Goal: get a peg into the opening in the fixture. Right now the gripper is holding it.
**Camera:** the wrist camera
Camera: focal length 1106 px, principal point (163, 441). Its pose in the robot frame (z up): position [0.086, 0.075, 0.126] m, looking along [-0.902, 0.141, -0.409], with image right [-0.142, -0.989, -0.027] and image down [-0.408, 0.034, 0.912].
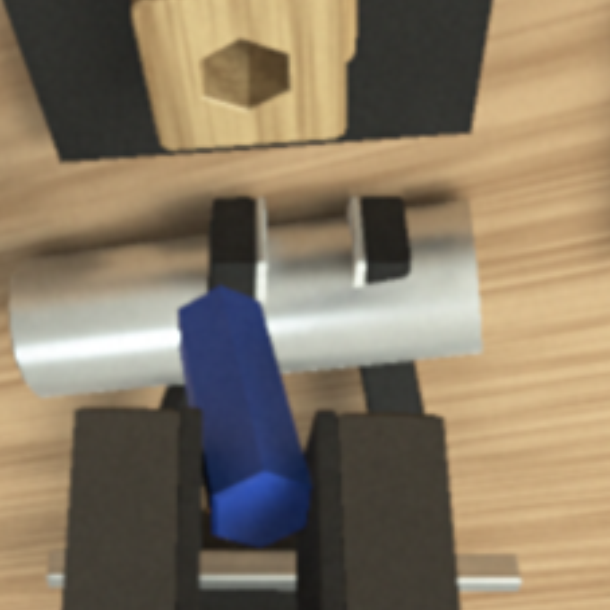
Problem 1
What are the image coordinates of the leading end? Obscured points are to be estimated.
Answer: (218, 321)

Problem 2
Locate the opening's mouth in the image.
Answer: (244, 76)

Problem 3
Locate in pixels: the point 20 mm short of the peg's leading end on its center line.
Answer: (245, 440)

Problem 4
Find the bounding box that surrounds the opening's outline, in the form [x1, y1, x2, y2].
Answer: [198, 41, 289, 109]

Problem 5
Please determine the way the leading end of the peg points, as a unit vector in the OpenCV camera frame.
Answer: [-0.11, -0.70, 0.71]

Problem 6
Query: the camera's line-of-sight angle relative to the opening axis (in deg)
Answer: 48

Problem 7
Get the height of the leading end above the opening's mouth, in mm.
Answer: 35.2

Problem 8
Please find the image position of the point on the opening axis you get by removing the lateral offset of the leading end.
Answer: (245, 312)

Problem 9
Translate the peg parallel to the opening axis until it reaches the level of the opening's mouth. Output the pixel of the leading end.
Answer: (220, 88)

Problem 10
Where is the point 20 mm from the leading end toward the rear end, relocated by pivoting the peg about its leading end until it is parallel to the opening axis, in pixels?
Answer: (217, 479)

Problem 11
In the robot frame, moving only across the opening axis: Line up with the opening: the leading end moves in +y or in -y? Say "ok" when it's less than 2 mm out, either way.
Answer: -y

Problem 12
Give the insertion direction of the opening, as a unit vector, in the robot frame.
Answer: [0.00, 0.00, -1.00]

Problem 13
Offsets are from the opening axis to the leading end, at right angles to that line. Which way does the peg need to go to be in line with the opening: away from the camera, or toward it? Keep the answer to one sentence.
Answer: It needs to go toward the camera.

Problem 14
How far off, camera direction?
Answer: 2.0 mm too far from the camera.

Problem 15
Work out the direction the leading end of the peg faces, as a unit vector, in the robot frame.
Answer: [-0.34, 0.18, -0.92]

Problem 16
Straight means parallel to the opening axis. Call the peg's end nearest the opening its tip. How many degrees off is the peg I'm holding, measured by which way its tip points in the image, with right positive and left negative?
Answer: -9°

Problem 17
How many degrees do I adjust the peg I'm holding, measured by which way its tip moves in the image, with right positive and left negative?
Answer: 9°

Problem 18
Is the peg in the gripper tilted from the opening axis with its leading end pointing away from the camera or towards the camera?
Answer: away

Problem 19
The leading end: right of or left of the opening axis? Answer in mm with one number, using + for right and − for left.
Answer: -3.1

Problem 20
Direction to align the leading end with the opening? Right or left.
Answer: right

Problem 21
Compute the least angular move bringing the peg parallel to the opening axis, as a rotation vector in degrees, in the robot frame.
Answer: [-11, -20, 0]

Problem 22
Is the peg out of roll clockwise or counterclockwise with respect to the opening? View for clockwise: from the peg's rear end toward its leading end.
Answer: clockwise
